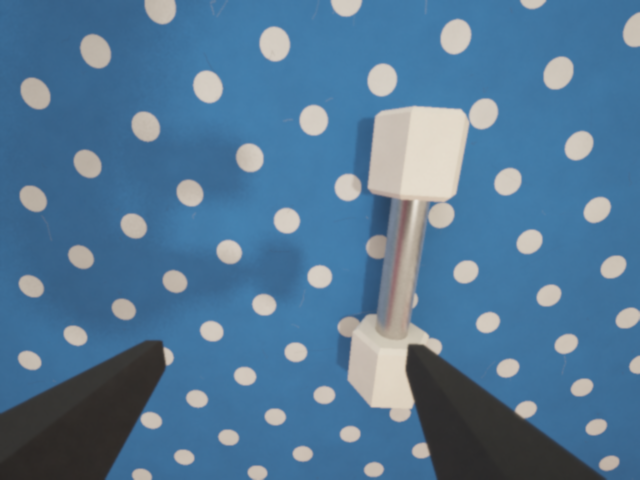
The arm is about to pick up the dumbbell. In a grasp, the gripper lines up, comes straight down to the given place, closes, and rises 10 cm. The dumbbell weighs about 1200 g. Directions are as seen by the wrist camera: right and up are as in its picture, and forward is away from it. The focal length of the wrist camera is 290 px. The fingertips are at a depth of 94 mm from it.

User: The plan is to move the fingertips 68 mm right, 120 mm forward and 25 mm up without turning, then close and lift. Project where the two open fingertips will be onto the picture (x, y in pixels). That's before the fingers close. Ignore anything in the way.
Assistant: (343, 255) and (449, 257)

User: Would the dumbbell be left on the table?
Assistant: No.
